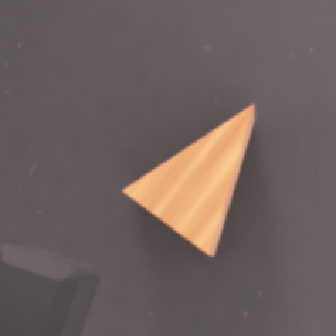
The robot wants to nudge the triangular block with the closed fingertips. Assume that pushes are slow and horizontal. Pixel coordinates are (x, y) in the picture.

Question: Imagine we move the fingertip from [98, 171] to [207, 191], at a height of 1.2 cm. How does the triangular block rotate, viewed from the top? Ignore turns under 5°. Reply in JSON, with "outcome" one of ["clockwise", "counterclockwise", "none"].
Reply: {"outcome": "counterclockwise"}
